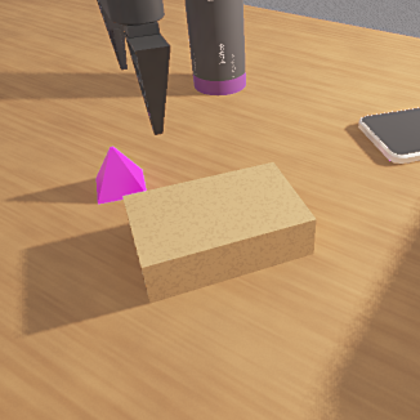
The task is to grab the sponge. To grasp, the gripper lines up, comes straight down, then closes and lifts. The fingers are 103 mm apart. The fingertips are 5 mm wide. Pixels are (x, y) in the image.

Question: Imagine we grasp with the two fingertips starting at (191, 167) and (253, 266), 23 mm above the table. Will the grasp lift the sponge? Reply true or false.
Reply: true
